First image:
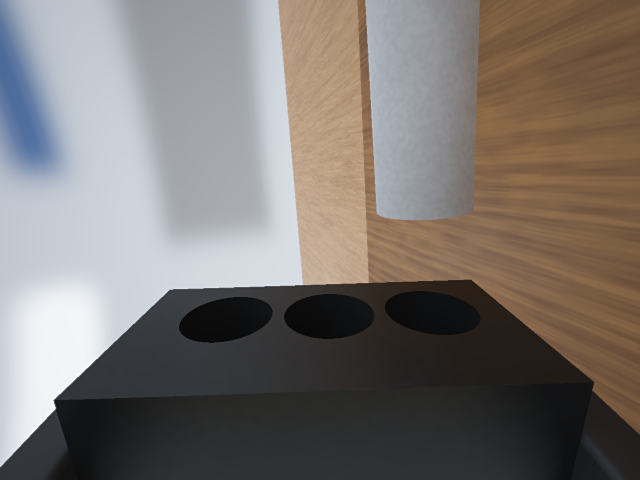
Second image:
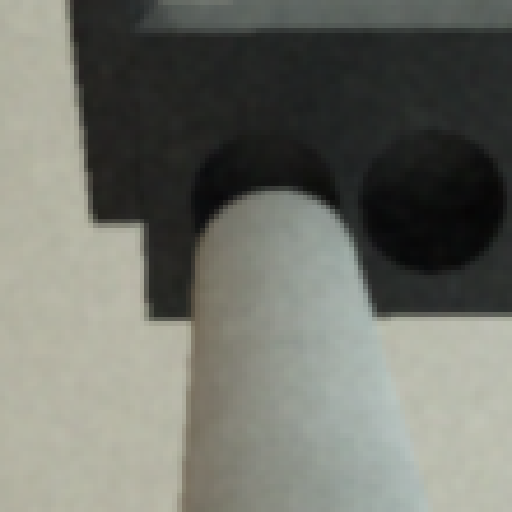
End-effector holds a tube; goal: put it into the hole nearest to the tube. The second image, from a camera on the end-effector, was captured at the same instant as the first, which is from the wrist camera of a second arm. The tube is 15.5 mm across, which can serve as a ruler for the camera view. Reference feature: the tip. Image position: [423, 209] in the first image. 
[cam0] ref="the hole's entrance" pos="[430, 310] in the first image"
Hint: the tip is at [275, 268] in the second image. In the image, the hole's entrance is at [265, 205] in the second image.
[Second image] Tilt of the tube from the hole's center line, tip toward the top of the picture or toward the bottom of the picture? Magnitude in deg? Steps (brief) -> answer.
Tip at [275, 268]
50 mm back along its center line: [300, 491]
If it were straight, that would be at [246, 493]
The difference has a component of 0.6 px toward the top of the picture
At about 14.15 px/mm, that's 0.6 / 14.15 = 0.0 mm
Its back end leans asin(0.0 / 50) = 0° that way
=> 0°

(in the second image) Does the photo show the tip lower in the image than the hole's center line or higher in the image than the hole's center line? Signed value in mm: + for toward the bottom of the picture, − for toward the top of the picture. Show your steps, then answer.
Tip at [275, 268], hole at [265, 205]
Gap along the axis ≈ 18.0 mm
Pushed straight in, it lands at [282, 220]
Its miss has a component of 15.0 px toward the bottom of the picture
Scale that way ≈ 8.9 px/mm
Offset = 15.0 / 8.9 = 1.7 mm
=> 1.7

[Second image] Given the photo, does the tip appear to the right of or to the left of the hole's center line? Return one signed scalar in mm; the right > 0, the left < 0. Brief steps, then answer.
Tip at [275, 268], hole at [265, 205]
Gap along the axis ≈ 18.0 mm
Pushed straight in, it lands at [282, 220]
Its miss has a component of 16.7 px to the right
Scale that way ≈ 9.21 px/mm
Offset = 16.7 / 9.21 = 1.8 mm
=> 1.8

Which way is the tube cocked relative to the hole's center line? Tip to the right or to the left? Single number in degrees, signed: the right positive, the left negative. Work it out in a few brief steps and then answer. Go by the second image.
Tip at [275, 268]
50 mm back along its center line: [300, 491]
If it were straight, that would be at [246, 493]
The difference has a component of 54.1 px to the right
At about 15.46 px/mm, that's 54.1 / 15.46 = 3.5 mm
Its back end leans asin(3.5 / 50) = 4° that way, so its tip points to the left
=> -4
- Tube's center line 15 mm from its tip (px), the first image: [421, 115]
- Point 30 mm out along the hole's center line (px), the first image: [442, 134]
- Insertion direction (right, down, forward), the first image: [0.03, 0.96, 0.27]
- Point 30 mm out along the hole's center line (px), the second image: [250, 289]
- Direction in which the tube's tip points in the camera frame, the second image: [-0.09, -0.27, 0.96]
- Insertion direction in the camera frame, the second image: [-0.02, -0.27, 0.96]
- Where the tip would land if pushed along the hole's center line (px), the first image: [417, 305]

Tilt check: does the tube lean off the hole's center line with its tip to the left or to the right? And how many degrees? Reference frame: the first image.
Right, 4°
